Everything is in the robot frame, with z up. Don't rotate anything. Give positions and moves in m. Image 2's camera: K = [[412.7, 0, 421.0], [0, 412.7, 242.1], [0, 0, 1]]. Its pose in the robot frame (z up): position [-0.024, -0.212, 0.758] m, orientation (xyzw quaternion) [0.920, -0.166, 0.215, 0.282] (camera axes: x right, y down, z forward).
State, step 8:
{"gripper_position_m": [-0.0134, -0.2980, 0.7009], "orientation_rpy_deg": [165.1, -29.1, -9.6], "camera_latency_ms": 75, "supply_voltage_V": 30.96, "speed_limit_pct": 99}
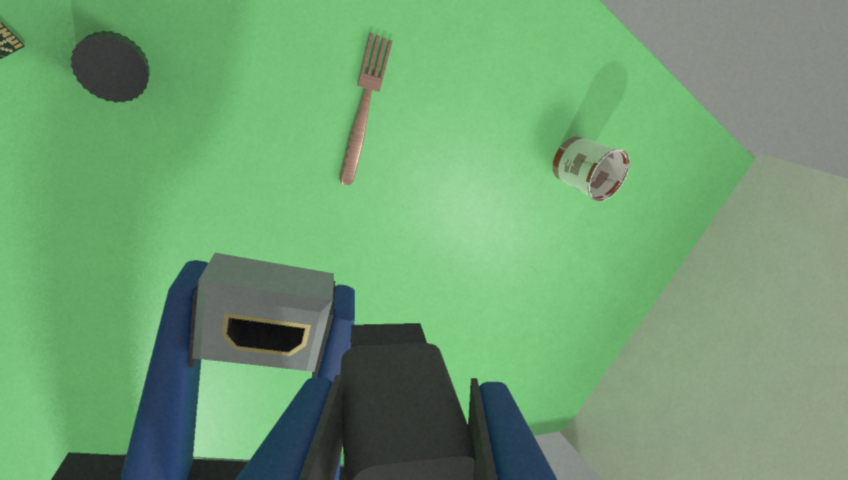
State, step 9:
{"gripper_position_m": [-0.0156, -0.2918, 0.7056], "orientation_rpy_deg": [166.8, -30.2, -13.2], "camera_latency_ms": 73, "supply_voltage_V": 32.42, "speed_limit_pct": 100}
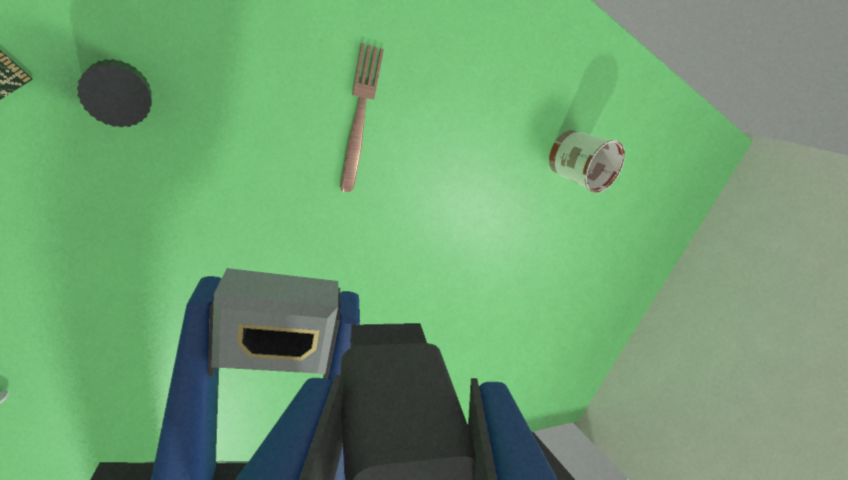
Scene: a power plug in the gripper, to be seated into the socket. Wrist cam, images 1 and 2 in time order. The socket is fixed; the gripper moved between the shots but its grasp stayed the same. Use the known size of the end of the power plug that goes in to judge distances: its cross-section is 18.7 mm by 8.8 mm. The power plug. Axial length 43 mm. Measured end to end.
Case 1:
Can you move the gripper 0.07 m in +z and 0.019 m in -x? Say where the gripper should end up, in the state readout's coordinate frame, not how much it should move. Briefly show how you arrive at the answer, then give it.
Now at [-0.0156, -0.2918, 0.7056]
Move by [-0.0190, 0.0000, 0.0700]
x: -0.0156 - 0.0190 = -0.0346
y: -0.2918 + 0.0000 = -0.2918
z: 0.7056 + 0.0700 = 0.7756
So: [-0.0346, -0.2918, 0.7756]

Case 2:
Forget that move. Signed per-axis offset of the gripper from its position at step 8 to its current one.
[-0.0022, 0.0062, 0.0047]
